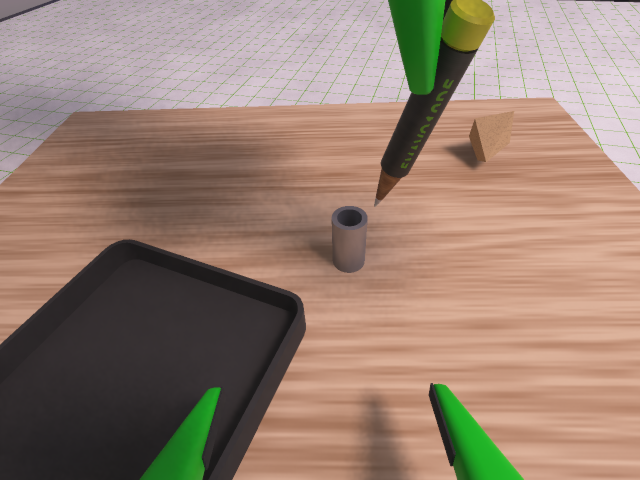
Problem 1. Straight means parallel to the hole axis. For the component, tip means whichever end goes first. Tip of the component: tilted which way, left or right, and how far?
13° to the left
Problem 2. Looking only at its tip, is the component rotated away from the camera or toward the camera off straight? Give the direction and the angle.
Away from the camera, 13°
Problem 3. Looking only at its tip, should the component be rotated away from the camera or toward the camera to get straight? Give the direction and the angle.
Toward the camera, 13°
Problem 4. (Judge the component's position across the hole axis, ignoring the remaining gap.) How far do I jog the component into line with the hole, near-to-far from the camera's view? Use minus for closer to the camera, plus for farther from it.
+6.1 mm
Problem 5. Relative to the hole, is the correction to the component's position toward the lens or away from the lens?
Away from the lens
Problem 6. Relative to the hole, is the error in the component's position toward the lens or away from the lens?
Toward the lens
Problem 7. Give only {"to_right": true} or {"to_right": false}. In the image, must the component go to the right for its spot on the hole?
{"to_right": false}
